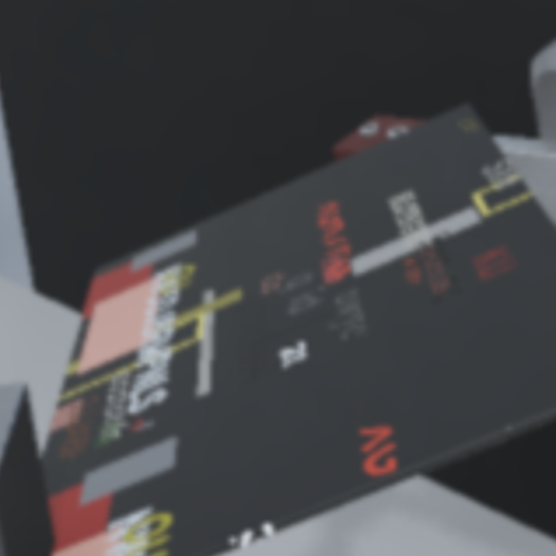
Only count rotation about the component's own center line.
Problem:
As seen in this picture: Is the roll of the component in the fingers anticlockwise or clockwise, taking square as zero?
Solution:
Anticlockwise

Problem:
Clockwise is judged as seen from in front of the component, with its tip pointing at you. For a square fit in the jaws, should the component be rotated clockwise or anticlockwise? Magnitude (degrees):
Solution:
19 degrees anticlockwise

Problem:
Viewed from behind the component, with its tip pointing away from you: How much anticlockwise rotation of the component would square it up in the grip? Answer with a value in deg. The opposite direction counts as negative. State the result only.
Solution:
-19

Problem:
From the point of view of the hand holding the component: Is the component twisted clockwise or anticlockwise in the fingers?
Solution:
Anticlockwise
